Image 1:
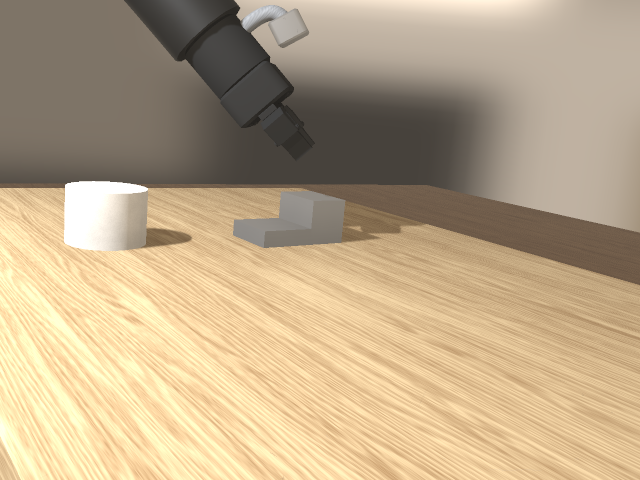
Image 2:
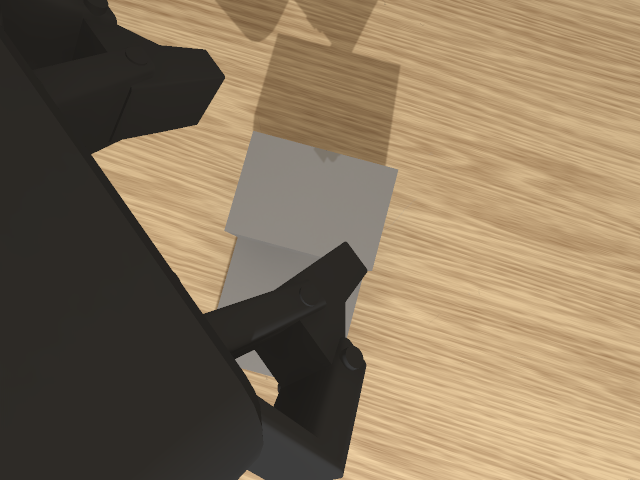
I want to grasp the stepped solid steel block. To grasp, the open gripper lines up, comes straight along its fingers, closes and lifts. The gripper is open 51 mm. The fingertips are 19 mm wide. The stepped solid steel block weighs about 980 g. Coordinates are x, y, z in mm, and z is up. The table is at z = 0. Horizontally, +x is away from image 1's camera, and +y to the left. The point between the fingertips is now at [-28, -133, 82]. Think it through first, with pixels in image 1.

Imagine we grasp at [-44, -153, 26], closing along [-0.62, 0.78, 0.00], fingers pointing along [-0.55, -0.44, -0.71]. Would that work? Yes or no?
Open fingertips: [300, 214] and [342, 212]
Their height above the table: 26 mm
Way in: clear.
The fingers overlap it by 31 mm from their tips.
Width at the pads: 39 mm
Once gripped, the pads press on it about 5° from head-on.
Weight: about 980 g
Center of mass: [298, 221]
The pads can hold that.
Answer: Yes
